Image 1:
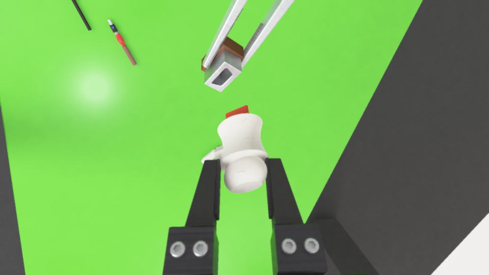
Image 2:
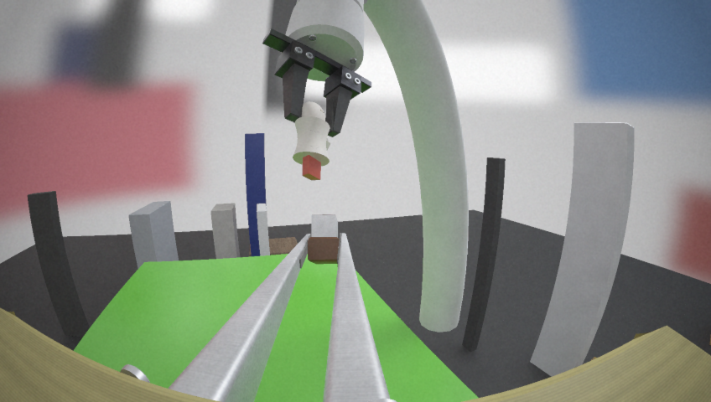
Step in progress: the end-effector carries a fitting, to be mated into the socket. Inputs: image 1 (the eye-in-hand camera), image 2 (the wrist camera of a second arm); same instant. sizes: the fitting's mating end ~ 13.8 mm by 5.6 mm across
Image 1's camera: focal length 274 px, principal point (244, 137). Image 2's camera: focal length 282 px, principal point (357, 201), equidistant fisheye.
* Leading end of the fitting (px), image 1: (238, 111)
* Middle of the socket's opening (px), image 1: (222, 78)
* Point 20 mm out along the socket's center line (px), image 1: (223, 103)
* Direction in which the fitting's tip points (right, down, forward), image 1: [-0.09, -0.80, 0.60]
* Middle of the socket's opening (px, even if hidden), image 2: (325, 218)
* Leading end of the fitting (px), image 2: (310, 177)
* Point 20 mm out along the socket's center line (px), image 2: (325, 183)
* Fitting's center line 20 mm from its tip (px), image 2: (311, 145)
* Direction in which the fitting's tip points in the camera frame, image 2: [0.02, 0.97, -0.23]
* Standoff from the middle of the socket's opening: 23.2 mm
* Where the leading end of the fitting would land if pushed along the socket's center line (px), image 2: (309, 218)
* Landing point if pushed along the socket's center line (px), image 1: (236, 82)
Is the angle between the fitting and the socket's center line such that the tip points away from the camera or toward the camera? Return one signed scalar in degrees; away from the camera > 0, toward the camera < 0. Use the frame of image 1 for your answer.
2
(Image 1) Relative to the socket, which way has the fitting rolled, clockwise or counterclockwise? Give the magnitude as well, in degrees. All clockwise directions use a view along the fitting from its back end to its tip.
24° clockwise
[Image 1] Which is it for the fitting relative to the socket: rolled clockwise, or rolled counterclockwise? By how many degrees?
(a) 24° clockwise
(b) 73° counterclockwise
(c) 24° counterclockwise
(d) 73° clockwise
a
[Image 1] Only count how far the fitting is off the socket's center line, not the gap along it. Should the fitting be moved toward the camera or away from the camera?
toward the camera
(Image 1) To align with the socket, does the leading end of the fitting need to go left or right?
Left
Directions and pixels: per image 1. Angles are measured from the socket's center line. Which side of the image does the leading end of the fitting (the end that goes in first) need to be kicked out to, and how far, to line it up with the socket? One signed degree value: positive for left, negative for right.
-2°
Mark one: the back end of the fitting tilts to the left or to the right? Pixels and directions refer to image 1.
right
